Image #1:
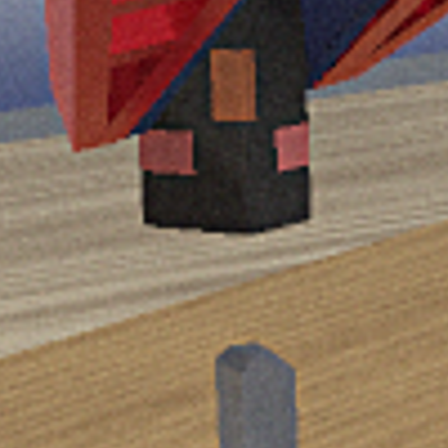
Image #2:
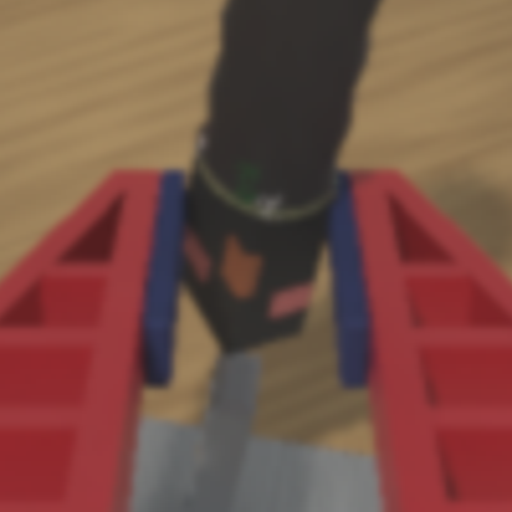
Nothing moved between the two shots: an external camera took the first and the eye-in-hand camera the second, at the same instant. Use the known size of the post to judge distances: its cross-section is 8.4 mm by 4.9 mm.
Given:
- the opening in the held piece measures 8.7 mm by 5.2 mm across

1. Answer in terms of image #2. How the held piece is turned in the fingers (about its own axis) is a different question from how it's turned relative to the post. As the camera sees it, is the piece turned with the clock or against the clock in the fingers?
against
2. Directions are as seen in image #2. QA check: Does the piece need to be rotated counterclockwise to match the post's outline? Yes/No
No
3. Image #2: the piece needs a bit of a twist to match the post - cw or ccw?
cw
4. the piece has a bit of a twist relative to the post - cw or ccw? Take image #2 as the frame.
ccw
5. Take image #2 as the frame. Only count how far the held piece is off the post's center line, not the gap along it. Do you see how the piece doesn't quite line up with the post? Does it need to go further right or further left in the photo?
It needs to go further right.
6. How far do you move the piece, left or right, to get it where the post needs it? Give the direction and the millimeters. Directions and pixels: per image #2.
1.7 mm right
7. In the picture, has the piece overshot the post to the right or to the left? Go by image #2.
It has overshot to the left.
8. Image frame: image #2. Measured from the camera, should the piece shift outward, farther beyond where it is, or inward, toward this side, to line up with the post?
Inward
